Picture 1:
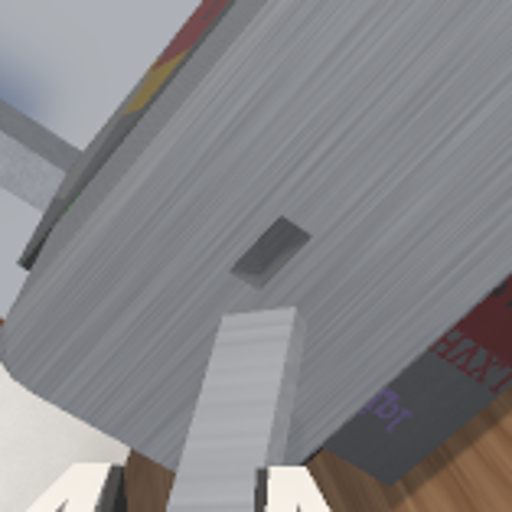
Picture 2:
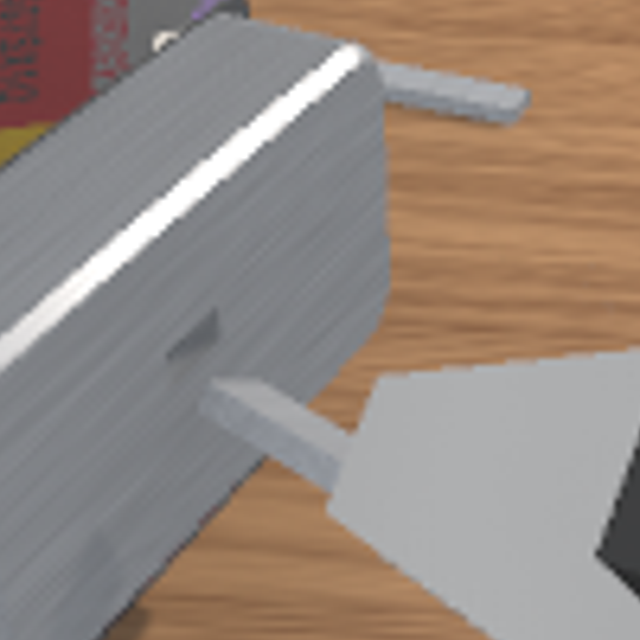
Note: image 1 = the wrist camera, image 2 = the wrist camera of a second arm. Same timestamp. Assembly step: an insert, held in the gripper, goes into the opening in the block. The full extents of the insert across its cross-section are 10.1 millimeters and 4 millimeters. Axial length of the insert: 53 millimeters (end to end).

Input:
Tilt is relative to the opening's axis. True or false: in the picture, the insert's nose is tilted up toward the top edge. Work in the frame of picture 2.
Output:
True
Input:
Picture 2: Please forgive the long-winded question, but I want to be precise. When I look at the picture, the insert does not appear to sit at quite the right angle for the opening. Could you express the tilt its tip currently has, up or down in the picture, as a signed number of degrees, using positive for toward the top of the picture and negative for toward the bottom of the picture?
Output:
+10°
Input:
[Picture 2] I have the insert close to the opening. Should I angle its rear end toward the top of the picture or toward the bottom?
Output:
Top
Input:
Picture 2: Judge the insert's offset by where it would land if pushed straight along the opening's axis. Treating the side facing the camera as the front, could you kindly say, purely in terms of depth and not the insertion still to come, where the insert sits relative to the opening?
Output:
In front of it
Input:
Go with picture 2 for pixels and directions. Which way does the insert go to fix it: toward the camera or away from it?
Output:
Away from the camera, 1.0 mm.
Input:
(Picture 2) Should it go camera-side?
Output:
No.
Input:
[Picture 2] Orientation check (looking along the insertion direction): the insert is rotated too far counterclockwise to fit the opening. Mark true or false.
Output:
False
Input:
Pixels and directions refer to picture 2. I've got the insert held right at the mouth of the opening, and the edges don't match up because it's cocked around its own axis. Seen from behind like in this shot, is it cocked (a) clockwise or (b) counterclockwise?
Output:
a
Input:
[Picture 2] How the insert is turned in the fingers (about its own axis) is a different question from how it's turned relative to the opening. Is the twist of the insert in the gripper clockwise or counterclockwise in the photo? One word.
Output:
counterclockwise
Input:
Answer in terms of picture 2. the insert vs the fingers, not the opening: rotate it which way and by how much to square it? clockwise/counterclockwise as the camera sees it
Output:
clockwise, 22°
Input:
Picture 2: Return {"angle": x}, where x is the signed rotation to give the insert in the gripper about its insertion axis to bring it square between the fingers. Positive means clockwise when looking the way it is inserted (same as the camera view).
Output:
{"angle": 22}
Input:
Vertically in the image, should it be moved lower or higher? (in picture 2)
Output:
Higher
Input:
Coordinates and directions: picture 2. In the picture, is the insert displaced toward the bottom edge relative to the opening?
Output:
Yes
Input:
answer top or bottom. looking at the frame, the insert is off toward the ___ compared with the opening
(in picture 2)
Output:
bottom
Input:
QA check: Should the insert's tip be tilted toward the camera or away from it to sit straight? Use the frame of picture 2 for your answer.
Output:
The tip should be tilted 11° toward the camera.
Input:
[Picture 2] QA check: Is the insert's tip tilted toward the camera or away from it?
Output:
The tip is tilted 11° away from the camera.
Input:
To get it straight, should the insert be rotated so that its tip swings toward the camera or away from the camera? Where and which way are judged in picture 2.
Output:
Toward the camera
